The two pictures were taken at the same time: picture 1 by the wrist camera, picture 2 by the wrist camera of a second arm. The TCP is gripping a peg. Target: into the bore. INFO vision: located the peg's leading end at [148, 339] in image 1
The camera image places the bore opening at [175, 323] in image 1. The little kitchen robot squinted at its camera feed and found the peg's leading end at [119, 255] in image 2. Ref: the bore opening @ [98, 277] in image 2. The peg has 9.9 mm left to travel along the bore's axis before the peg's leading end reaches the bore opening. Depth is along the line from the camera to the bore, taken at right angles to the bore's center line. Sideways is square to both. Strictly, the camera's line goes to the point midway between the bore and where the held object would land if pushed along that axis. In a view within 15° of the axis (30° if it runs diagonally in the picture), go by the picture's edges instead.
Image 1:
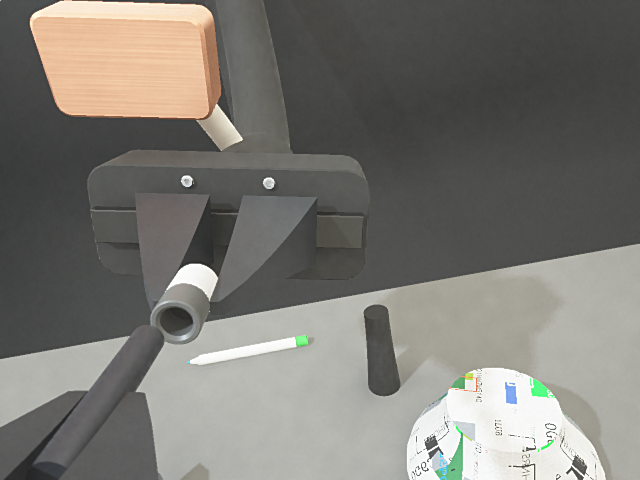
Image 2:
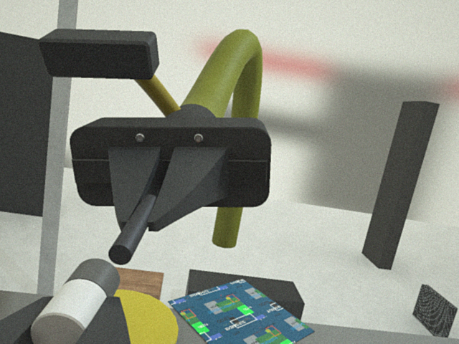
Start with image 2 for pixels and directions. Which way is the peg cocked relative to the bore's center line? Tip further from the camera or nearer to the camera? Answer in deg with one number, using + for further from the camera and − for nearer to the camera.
2
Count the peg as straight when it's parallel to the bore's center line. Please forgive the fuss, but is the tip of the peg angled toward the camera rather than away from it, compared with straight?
No
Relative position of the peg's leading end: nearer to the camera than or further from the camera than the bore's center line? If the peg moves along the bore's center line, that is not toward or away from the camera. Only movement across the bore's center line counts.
Nearer
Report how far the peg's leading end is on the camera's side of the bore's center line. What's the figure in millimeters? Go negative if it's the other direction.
3.3
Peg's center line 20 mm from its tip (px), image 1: [113, 390]
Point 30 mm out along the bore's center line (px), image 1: [133, 401]
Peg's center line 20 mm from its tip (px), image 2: [136, 226]
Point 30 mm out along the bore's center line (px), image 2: [127, 231]
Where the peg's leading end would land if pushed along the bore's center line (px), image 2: [109, 272]
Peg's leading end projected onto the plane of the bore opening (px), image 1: [161, 317]
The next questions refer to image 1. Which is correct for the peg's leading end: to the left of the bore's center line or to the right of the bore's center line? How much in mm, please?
3.9 mm left
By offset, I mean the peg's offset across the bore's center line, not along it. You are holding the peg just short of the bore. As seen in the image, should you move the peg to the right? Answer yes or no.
Yes
